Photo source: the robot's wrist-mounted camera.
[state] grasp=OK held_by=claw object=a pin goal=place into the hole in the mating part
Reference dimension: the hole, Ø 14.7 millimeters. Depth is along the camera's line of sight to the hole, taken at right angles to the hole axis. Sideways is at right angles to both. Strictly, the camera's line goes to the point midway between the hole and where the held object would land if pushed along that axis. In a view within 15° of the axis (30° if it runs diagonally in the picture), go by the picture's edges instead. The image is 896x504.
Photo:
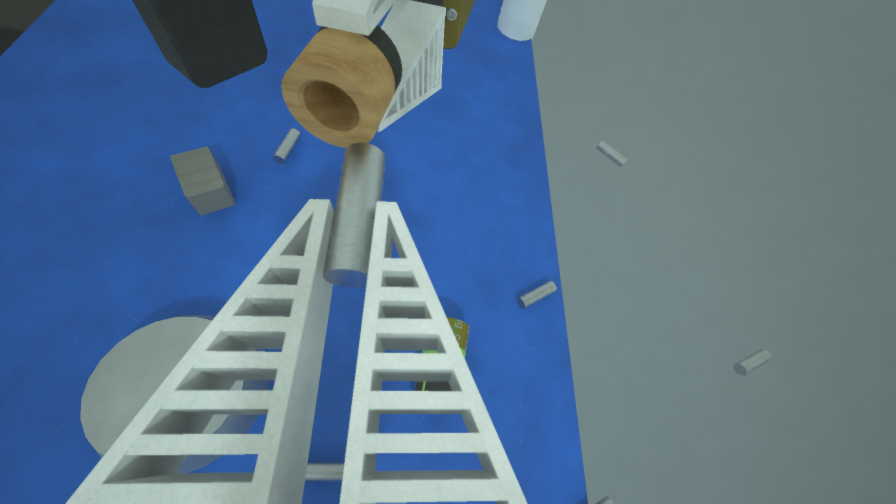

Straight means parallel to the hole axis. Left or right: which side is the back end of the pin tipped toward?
Right
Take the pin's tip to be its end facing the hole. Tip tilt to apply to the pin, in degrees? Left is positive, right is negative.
-13°
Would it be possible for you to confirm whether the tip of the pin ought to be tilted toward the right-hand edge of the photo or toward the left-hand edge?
It ought to be tilted toward the right-hand edge.
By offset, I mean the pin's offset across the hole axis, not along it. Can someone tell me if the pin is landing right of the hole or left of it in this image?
It's landing right of it.
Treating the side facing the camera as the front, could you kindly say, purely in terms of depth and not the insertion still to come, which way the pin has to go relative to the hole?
Toward the front
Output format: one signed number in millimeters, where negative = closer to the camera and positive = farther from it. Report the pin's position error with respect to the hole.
6.9
